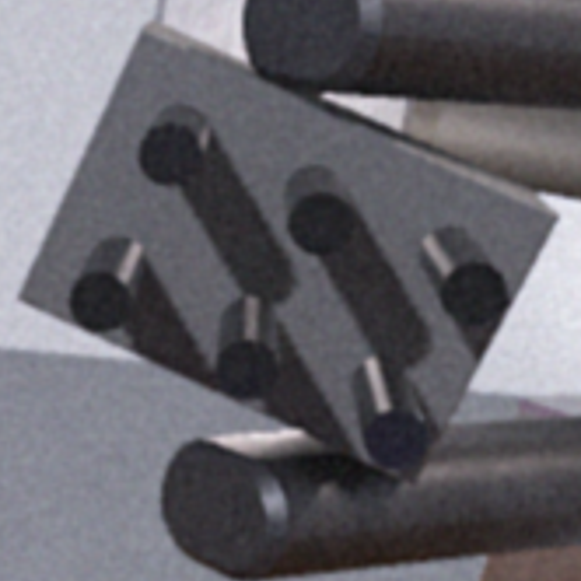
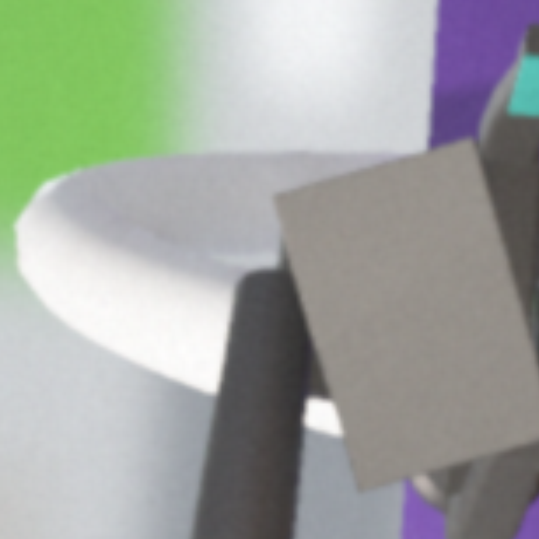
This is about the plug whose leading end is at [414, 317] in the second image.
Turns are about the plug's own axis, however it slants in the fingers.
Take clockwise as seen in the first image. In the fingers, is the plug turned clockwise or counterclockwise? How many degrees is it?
clockwise, 16°
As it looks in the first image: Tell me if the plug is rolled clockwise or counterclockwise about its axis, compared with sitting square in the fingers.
clockwise
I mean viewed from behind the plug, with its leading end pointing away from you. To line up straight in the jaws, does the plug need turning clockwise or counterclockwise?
clockwise
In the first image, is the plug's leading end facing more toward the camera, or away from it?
toward
